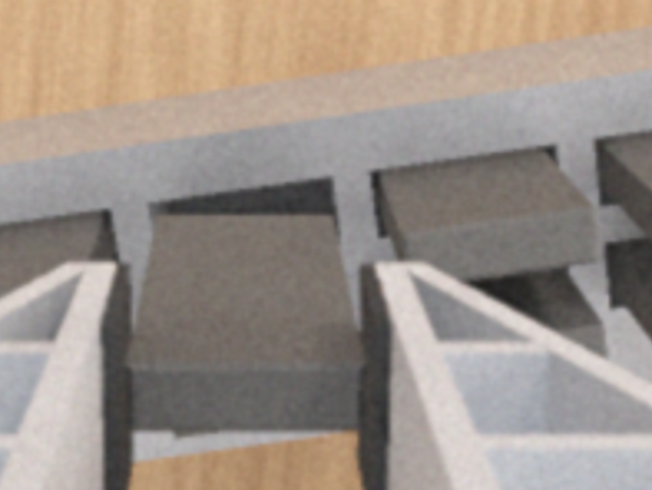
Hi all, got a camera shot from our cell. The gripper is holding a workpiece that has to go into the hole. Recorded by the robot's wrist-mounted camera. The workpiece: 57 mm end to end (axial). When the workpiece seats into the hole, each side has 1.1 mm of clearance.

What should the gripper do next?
Turn the workpiece 8.3° counterclockwise, as seen from its rear end. Then guide it straight in.
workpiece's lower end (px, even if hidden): [244, 239]
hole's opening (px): [244, 223]
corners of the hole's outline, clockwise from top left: [147, 202], [332, 175], [342, 244], [158, 270]
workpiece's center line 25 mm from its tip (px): [245, 297]
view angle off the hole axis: 11.8°
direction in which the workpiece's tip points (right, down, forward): [0.00, -0.29, 0.96]
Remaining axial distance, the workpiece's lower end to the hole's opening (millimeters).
Can't tell exactly from nearly end-on: probably 0 to 19 mm. A look from the side would help.
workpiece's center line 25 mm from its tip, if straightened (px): [244, 297]
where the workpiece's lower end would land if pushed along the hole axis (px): [244, 223]
